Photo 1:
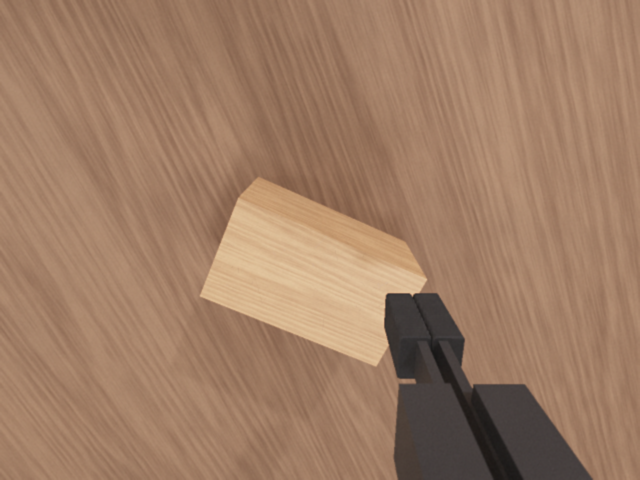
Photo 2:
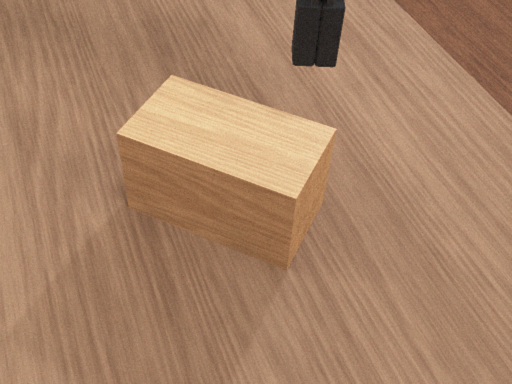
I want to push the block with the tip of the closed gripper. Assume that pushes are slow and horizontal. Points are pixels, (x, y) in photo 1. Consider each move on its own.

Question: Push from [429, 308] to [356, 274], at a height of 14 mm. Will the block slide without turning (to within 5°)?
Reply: Yes.

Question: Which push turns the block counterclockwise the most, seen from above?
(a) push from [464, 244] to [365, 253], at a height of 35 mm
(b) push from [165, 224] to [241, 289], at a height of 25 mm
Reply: (b)

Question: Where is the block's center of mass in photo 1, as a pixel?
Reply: [313, 266]

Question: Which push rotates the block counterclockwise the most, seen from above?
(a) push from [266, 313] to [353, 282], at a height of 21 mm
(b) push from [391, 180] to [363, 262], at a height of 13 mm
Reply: (a)
